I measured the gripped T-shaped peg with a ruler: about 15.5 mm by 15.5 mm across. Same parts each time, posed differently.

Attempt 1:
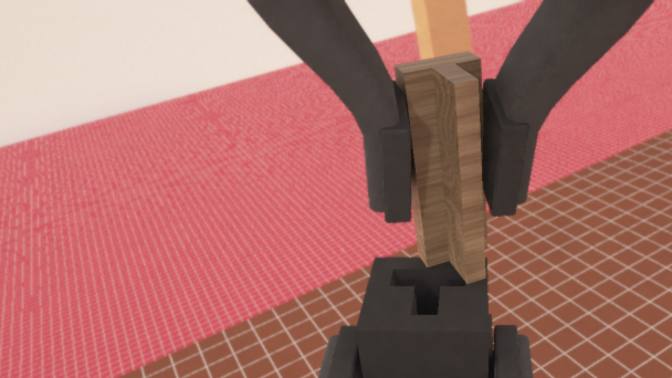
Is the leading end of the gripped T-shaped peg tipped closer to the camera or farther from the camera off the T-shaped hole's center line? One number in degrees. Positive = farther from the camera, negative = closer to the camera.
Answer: +2

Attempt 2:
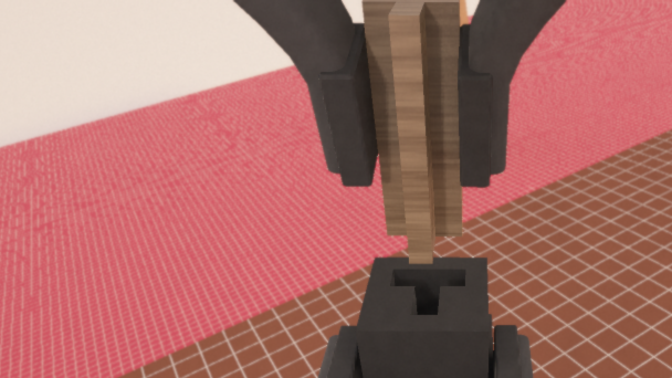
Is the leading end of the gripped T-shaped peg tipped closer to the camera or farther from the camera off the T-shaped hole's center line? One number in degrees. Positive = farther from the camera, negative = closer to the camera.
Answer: 0

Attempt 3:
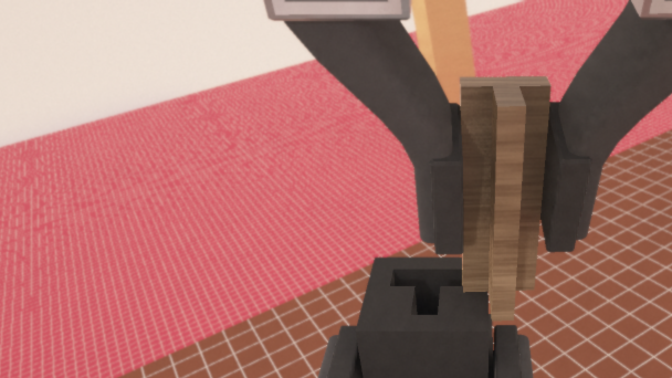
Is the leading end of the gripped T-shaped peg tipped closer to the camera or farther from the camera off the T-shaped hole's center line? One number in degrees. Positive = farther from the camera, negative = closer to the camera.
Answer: 0

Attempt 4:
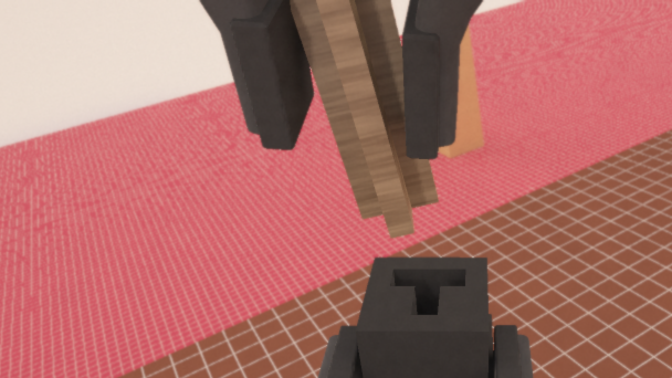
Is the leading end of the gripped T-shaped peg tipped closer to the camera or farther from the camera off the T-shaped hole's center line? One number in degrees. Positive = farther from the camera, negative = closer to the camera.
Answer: -2

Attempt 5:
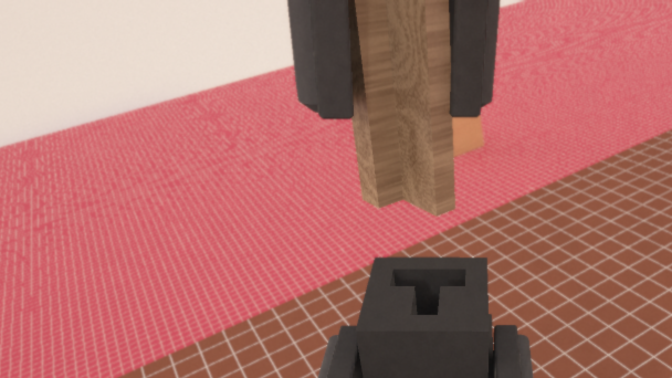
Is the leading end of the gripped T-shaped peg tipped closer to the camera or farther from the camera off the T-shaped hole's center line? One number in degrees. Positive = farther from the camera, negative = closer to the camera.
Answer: -4

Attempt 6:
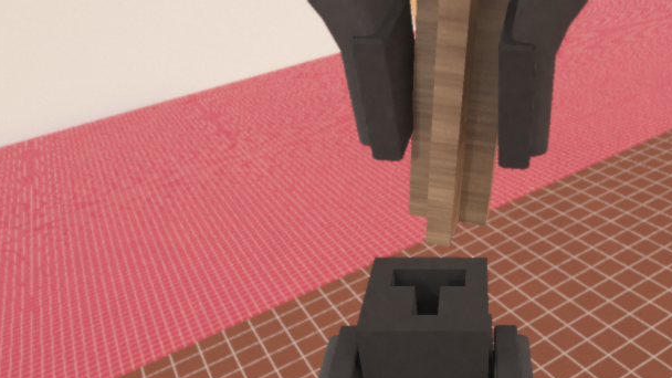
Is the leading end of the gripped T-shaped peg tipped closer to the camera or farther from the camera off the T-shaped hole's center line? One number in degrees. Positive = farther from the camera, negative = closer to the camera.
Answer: -3

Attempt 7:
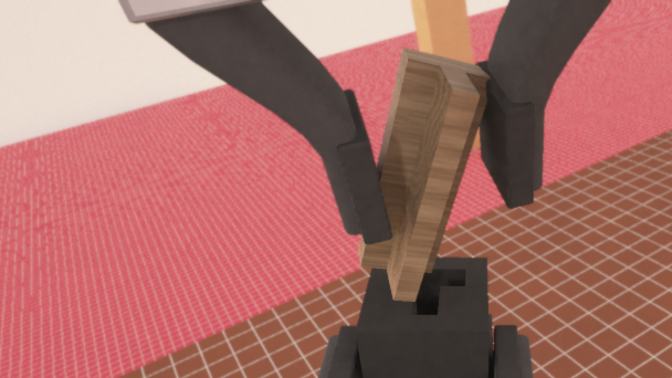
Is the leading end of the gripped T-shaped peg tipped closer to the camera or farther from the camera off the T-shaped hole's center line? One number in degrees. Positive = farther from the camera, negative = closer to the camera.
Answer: +3
